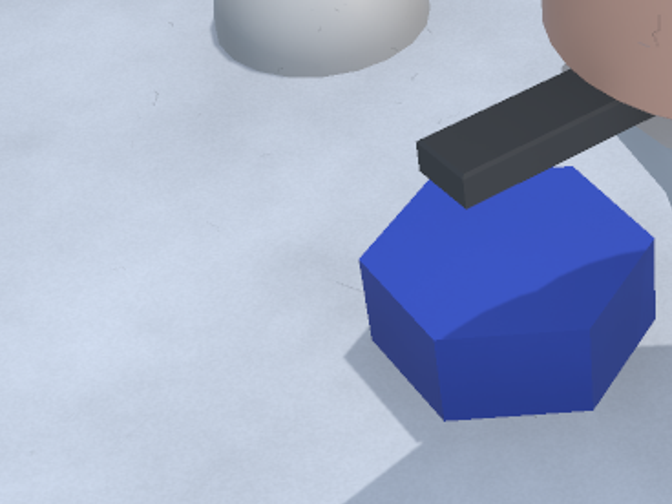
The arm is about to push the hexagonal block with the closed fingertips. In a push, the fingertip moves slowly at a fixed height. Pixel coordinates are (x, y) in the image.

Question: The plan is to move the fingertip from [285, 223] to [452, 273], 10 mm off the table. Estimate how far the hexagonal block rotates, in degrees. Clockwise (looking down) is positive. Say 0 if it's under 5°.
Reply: 0

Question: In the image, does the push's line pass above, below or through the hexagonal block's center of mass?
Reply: Through it

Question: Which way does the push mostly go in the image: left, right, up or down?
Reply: right
